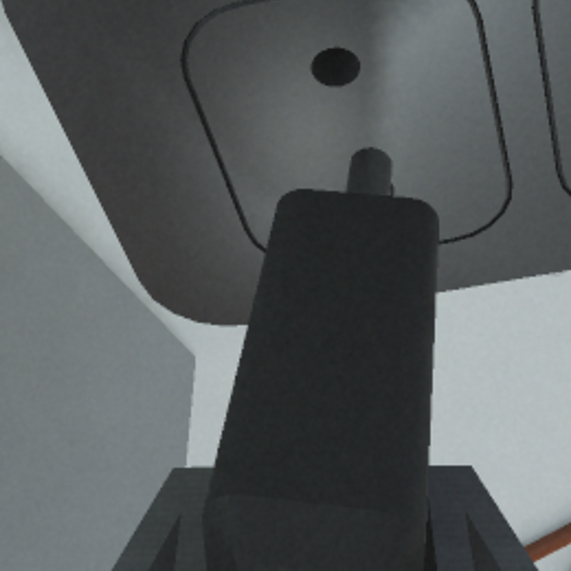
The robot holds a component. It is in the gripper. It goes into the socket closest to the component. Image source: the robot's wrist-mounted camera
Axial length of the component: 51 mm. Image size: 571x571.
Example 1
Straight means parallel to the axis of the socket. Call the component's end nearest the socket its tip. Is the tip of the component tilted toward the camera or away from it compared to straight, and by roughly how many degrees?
Away from the camera, 5°
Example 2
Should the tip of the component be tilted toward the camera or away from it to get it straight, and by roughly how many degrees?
Toward the camera, 5°
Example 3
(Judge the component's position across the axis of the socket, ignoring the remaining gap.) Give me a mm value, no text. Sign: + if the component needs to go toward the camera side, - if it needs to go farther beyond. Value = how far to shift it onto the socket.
6
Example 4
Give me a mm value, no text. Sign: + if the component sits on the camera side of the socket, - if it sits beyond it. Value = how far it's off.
-6
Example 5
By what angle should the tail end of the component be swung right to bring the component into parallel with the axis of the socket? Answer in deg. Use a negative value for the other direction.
8
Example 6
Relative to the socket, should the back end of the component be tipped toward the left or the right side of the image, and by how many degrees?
Toward the right side, 8 degrees
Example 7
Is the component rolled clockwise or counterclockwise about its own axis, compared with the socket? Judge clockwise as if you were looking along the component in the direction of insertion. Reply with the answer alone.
Clockwise
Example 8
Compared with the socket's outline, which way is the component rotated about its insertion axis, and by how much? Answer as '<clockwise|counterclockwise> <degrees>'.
clockwise 13
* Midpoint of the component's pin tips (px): (369, 231)
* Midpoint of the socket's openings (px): (354, 132)
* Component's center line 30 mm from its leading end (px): (339, 466)
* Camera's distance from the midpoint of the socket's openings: 12.2 cm
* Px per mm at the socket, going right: 8.9
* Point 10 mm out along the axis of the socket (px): (358, 194)
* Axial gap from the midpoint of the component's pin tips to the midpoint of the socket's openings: 10 mm
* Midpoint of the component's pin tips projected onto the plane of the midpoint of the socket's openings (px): (364, 169)
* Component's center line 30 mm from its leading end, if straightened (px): (388, 485)
